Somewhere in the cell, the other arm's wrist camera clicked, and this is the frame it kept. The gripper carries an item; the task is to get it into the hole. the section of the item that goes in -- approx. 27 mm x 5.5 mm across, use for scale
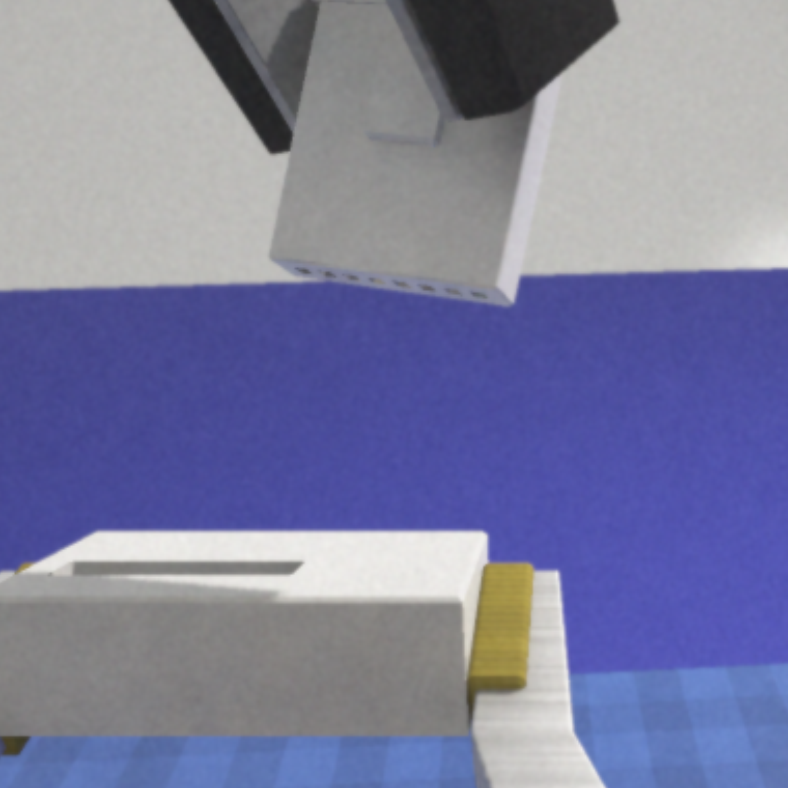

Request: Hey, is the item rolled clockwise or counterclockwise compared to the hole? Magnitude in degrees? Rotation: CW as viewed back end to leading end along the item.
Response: Clockwise, 17 degrees

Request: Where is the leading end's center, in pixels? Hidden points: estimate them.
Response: [389, 282]

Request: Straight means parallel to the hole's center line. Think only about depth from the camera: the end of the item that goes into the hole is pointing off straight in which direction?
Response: Toward the camera

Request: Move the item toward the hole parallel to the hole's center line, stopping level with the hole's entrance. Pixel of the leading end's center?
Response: [406, 560]

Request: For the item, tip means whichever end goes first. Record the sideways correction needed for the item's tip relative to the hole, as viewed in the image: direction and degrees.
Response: Right, 17°

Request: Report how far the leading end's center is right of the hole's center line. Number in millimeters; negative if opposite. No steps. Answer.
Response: +25.3

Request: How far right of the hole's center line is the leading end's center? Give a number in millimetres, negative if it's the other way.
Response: +25.3

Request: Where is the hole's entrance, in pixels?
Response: [178, 568]

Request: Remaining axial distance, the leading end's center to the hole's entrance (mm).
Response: 30.8 mm

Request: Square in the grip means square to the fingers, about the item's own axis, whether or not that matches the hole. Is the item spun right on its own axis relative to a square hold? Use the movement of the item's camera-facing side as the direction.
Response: Yes

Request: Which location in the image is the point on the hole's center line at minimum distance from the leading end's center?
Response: [137, 282]

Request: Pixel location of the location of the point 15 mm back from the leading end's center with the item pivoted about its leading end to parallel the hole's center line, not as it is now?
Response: [379, 126]
